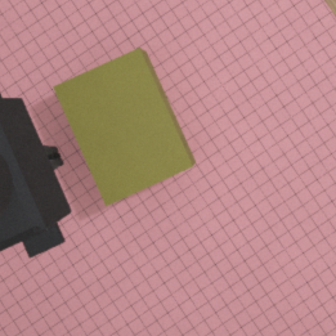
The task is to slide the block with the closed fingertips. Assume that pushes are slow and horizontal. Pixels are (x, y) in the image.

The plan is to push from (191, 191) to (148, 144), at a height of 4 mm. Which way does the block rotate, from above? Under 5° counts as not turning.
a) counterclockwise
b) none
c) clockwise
b
